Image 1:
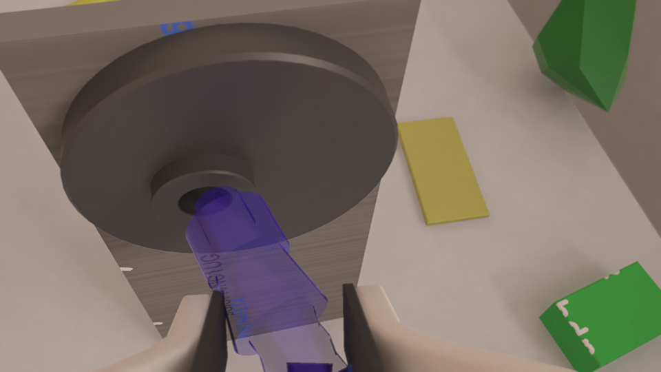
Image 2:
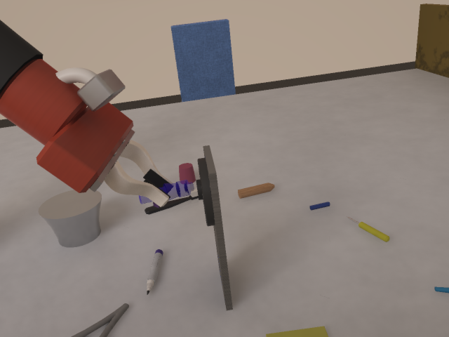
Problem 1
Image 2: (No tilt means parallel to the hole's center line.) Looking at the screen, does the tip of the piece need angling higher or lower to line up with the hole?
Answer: Lower

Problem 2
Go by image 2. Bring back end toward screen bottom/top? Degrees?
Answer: Toward screen top, 4°

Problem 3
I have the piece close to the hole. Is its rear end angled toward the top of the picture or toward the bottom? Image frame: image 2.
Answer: Bottom

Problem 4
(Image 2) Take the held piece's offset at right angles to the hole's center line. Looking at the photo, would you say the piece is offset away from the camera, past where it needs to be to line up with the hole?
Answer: No

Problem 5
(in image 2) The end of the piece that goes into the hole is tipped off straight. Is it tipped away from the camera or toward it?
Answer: away

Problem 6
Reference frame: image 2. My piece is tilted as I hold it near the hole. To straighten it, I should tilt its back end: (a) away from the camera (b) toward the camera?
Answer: a

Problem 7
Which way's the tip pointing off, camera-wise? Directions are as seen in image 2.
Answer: Away from the camera.

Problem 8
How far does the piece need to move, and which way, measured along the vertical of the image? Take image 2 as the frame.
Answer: 4.7 mm toward the bottom
